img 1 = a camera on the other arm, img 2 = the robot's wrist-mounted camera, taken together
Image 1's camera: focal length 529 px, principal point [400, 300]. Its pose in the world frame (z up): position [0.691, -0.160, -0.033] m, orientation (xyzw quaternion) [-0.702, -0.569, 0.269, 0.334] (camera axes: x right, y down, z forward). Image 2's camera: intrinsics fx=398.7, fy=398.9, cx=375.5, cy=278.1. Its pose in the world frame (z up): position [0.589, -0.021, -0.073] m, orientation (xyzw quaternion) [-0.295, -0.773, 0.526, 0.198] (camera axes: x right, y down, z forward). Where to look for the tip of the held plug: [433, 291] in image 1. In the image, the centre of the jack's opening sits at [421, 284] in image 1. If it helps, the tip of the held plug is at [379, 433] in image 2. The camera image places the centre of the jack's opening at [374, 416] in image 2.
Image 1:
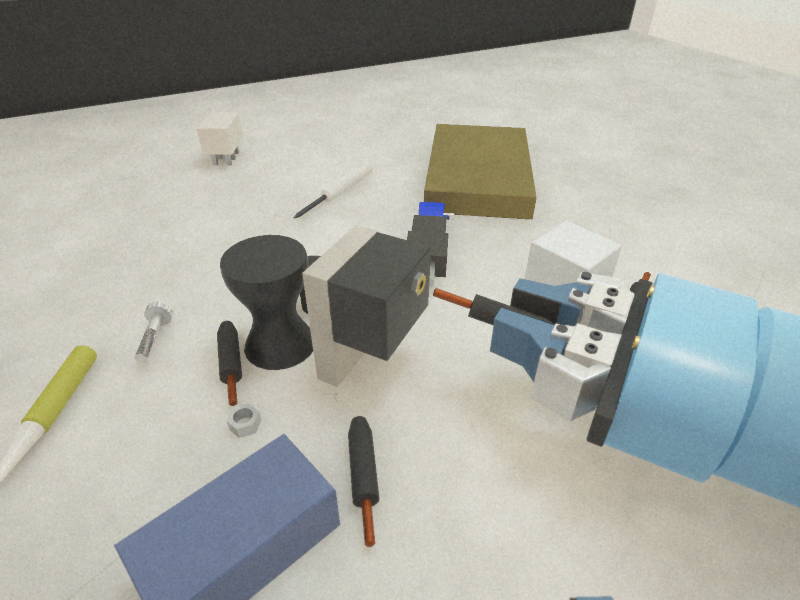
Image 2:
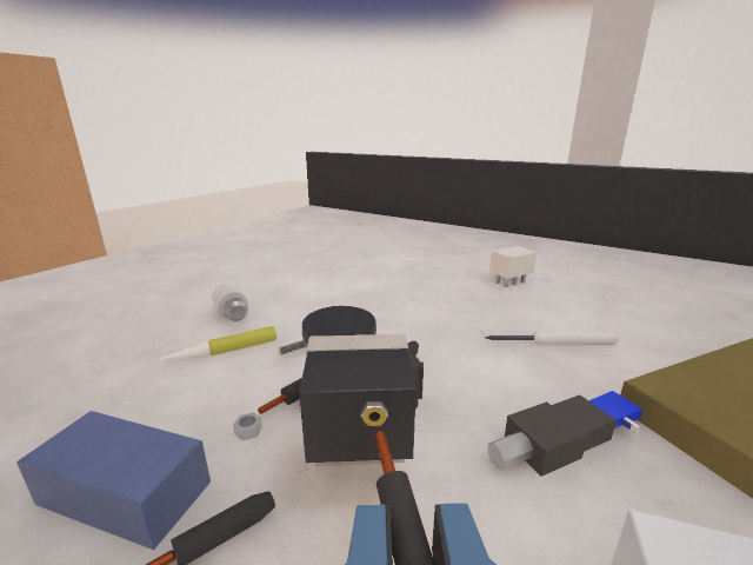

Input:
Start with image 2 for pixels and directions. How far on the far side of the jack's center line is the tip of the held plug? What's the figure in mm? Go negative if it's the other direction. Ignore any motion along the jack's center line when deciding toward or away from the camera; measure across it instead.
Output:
3
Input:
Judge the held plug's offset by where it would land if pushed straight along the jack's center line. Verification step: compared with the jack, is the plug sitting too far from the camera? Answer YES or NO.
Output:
YES
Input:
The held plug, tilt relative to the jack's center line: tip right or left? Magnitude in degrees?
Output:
Left, 10°
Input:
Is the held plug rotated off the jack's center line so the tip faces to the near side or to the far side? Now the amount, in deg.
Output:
Near side, 12°
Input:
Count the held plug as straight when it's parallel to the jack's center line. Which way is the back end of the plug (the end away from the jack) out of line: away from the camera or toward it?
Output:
Away from the camera
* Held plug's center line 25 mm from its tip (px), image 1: [486, 310]
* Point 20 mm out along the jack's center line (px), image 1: [463, 297]
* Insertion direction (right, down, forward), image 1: [-0.89, -0.29, 0.35]
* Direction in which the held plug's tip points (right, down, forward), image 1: [-0.94, -0.33, 0.08]
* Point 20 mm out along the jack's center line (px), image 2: [377, 458]
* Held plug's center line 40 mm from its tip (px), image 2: [412, 554]
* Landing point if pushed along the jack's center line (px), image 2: [378, 422]
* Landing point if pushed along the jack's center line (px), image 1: [422, 288]
